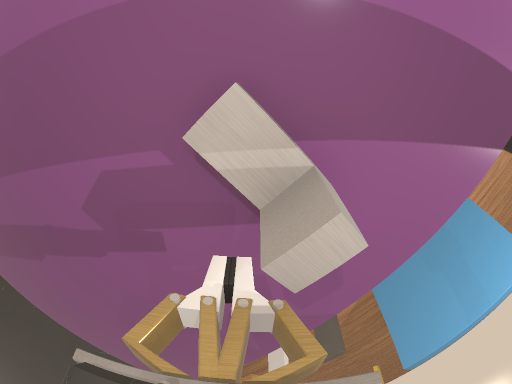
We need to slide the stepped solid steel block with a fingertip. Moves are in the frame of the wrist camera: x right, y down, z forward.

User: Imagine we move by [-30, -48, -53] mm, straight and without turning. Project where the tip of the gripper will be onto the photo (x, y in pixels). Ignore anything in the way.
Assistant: [131, 174]

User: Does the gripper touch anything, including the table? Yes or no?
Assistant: No
